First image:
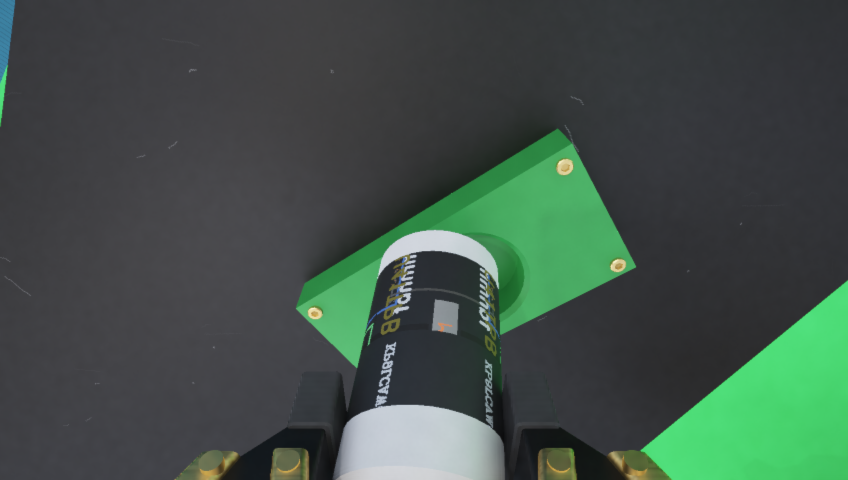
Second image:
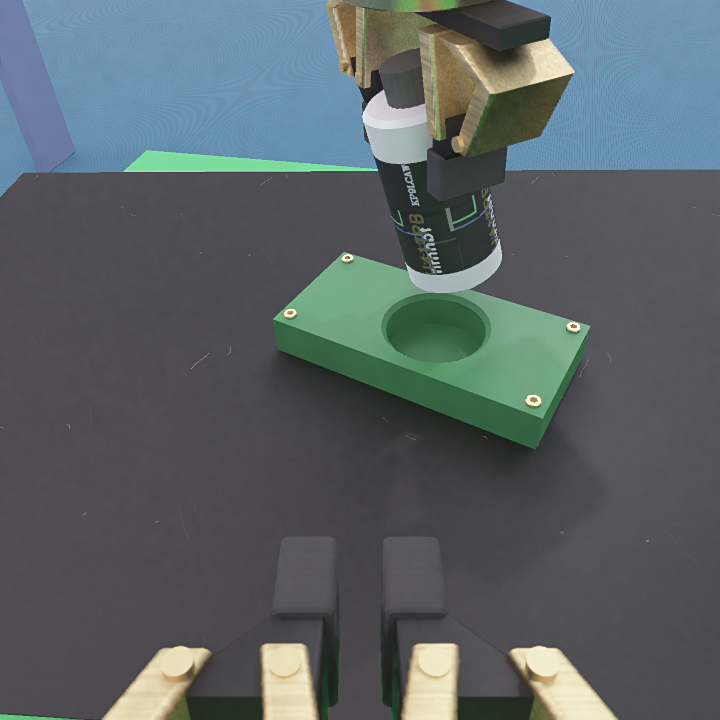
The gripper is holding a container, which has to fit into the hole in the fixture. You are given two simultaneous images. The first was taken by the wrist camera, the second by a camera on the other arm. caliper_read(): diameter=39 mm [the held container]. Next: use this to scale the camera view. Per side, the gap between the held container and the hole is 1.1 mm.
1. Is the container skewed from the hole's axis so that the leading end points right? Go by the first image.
Yes
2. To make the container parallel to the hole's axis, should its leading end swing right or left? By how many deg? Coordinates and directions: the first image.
Left, 8°
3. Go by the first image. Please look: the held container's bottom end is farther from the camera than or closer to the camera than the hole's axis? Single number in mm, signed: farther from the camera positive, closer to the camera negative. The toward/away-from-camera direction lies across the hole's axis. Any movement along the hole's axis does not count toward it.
-18.5
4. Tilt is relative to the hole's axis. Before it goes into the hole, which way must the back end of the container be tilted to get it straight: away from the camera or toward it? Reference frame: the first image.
The back end must be tilted 12° toward the camera.
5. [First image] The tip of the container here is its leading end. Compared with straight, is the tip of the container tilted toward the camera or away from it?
The tip is tilted 12° toward the camera.
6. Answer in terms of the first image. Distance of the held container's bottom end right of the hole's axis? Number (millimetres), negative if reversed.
-10.8
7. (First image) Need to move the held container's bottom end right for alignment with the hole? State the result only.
Yes
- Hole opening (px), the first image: [471, 284]
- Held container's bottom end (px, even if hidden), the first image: [438, 270]
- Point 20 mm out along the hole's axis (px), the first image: [477, 317]
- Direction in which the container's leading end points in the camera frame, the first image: [0.09, -0.68, 0.73]
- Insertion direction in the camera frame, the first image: [-0.02, -0.50, 0.87]
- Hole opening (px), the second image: [435, 325]
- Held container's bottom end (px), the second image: [455, 266]
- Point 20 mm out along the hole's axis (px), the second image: [437, 286]
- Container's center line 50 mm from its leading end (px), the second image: [429, 158]
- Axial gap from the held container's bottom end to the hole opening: 15.6 mm
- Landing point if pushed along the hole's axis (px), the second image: [453, 296]
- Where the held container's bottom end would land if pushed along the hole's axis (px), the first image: [437, 247]
